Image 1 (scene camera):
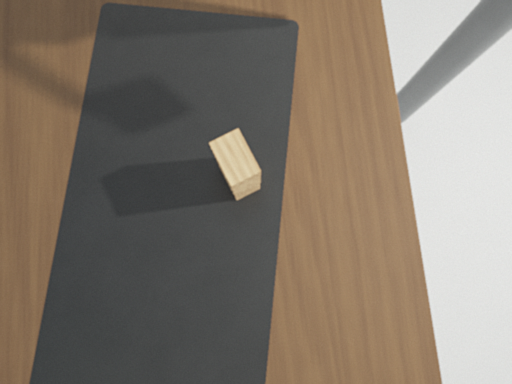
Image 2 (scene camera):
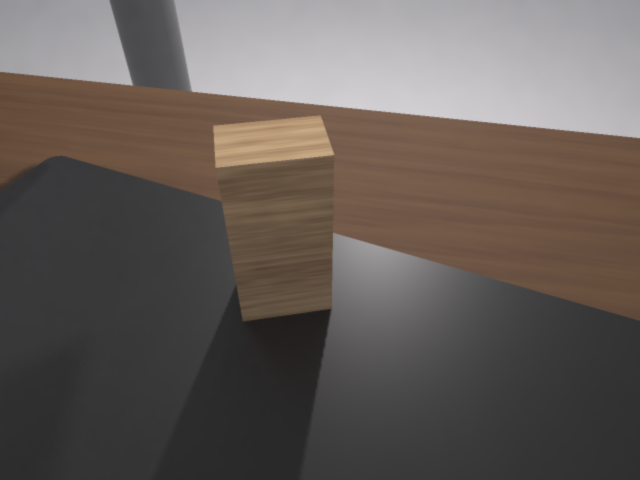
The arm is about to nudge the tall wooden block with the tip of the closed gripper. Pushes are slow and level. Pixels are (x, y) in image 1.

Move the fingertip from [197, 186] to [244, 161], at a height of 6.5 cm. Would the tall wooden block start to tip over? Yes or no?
Yes
